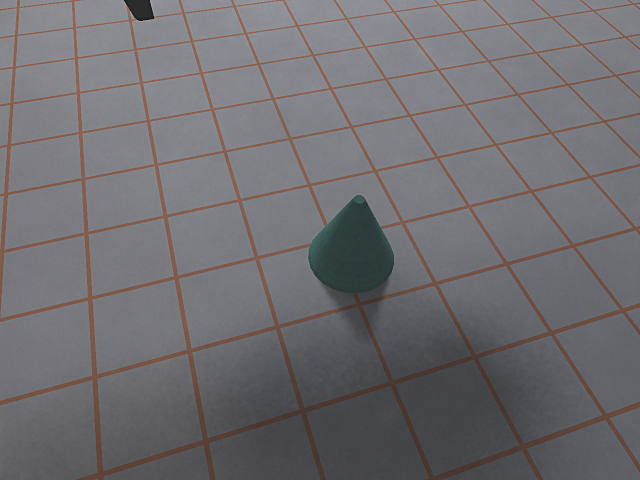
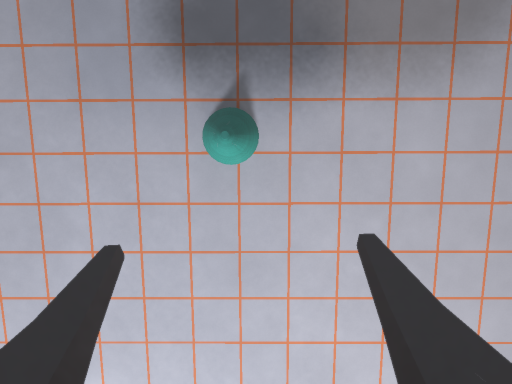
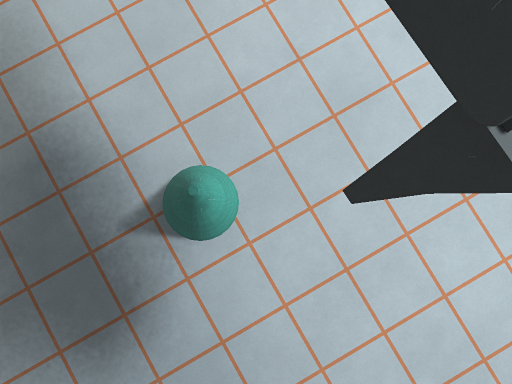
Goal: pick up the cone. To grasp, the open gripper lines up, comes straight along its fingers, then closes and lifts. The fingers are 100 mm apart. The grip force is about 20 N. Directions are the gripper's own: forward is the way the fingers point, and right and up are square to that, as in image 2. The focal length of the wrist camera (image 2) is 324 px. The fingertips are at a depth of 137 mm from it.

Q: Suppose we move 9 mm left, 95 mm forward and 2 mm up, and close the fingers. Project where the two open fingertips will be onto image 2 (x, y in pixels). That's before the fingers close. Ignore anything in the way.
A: [152, 137] and [306, 130]

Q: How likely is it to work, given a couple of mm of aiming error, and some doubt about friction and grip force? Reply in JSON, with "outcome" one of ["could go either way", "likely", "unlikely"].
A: {"outcome": "could go either way"}

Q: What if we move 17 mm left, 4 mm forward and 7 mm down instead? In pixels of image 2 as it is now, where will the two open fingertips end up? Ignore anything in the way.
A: [92, 255] and [314, 245]

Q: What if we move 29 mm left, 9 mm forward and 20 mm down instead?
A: [81, 265] and [286, 256]

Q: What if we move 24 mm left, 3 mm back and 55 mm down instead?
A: [105, 326] and [296, 319]

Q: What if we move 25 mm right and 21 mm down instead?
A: [188, 277] and [405, 268]

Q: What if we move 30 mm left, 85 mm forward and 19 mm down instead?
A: [125, 173] and [274, 166]

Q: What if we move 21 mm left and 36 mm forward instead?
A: [103, 198] and [298, 189]

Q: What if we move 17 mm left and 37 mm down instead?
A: [110, 301] and [311, 292]

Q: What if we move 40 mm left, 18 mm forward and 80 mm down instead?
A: [107, 316] and [266, 309]
